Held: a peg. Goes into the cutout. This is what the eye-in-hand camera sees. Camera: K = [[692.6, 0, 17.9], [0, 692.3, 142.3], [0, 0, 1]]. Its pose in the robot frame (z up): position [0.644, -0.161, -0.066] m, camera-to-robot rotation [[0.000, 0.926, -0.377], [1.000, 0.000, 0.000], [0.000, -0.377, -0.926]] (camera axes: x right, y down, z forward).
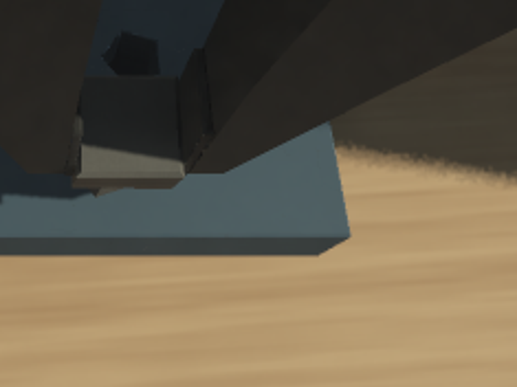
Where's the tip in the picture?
(103, 169)

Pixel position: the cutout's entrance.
(133, 56)

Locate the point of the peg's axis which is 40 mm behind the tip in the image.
(128, 125)

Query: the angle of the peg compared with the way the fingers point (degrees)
7°

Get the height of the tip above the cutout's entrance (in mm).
6.1 mm

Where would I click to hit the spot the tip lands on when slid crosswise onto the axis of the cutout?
(136, 45)

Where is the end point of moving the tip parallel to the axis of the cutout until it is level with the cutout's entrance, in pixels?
(100, 178)

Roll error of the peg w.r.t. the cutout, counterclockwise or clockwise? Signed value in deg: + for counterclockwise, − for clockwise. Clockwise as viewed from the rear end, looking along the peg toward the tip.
0

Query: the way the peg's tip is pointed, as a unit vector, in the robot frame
[-0.13, 0.00, -0.99]

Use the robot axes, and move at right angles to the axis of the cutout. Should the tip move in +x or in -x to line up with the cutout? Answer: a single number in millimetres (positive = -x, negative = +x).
35.4

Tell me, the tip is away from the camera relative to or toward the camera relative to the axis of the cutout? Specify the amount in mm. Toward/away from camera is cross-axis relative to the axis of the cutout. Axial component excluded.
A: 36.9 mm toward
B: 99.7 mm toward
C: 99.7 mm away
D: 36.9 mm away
A

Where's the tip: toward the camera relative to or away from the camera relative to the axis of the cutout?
toward

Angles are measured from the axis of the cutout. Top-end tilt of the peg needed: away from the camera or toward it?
The top end needs tilting 7° away from the camera.

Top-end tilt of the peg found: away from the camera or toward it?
The top end is tilted 7° toward the camera.

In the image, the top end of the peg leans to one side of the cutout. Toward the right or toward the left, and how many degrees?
Toward the right, 3°

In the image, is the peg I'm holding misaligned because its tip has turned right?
No

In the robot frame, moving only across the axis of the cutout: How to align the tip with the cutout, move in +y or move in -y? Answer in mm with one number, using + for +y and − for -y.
10.5

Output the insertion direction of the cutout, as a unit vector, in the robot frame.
[0.00, 0.00, -1.00]
